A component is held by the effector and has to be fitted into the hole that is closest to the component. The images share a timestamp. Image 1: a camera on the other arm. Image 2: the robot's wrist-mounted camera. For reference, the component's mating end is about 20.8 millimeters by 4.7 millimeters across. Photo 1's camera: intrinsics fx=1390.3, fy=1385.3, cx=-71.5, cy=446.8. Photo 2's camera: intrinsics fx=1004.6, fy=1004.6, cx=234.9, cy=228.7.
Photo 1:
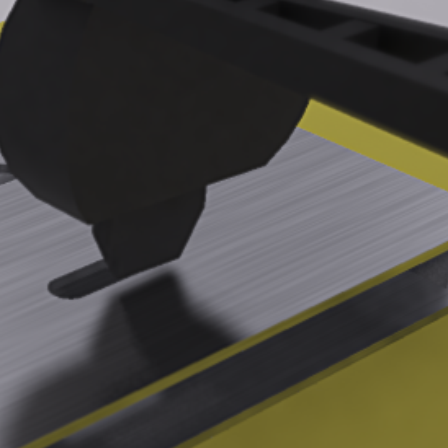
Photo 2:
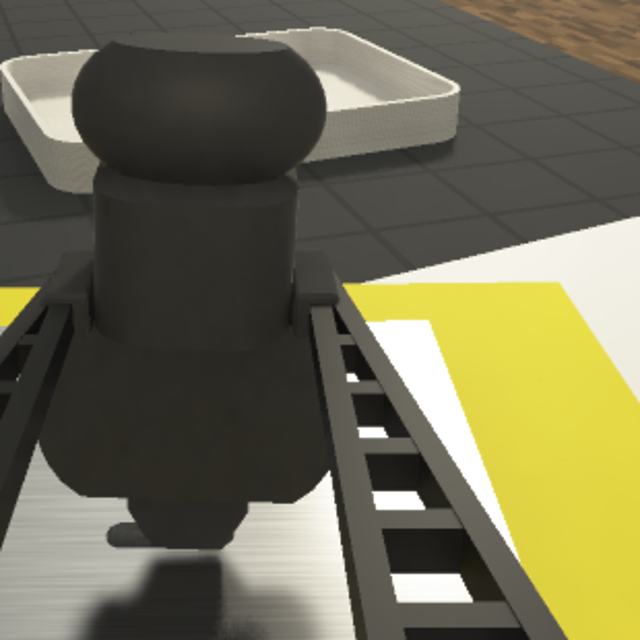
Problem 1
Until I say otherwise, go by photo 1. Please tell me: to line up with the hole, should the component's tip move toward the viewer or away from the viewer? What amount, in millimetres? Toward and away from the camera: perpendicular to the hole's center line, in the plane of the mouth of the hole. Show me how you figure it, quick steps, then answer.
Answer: Photo 1: tip at (145, 264), hole at (110, 270)
Photo 2: tip at (186, 543), hole at (170, 534)
Let g be the gap along the axis, d the offset away from photo 1's camera, and s the offset to the right in photo 1
s ≈ 5.3 mm
In photo 1 it looks 1.0 mm out along the axis: 0.86 g + 0.51 d - 0.01 s = 1.0
In photo 2 it looks 2.8 mm across the axis (right is positive): 0.75 d + 0.66 s = 2.8
Solving: g = 1.8 mm, d = -0.9 mm
Answer: away, 0.9 mm

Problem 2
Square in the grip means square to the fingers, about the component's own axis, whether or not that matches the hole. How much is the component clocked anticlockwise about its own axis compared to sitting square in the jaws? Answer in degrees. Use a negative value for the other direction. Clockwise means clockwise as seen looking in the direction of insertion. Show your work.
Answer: Across its tip, its midline runs from (113, 276) to (177, 253)
Square in the fingers, that would run from (113, 276) to (177, 253)
So it's rolled about 0°
Answer: 0

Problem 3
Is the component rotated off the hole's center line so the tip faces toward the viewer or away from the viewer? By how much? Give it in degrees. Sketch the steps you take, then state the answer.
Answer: If it were straight, the component would be seen about 60° from end-on
It's seen about 63° from end-on
Its top leans 63 - 60 = 3° away from the viewer, so its tip points toward the viewer
Answer: toward, 3 degrees

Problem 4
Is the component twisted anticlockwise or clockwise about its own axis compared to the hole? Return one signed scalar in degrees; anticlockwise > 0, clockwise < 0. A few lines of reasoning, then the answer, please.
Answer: Across its tip, its midline runs from (113, 276) to (177, 253)
Matched to the hole, that would run from (113, 277) to (176, 253)
So it's rolled about 1° clockwise
Answer: -1

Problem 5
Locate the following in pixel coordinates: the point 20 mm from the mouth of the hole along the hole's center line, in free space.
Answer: (116, 150)

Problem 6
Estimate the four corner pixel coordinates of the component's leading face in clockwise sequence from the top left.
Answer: (106, 273), (170, 250), (184, 256), (119, 280)

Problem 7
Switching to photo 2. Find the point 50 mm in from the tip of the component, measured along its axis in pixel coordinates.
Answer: (194, 281)

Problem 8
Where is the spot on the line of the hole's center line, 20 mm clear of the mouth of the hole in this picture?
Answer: (166, 441)

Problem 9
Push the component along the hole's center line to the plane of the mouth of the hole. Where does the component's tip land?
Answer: (187, 551)

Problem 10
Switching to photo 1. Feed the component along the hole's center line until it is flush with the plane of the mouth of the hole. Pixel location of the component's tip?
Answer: (144, 275)

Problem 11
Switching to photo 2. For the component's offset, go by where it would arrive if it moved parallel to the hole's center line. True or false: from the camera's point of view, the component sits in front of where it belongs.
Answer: True

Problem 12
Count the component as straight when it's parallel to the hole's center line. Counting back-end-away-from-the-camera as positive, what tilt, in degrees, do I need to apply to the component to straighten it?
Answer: -2 degrees

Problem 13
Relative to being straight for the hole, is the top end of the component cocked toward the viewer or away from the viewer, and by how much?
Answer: Away from the viewer, 2°

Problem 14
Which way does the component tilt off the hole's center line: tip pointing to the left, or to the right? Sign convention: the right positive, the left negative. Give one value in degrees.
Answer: -3
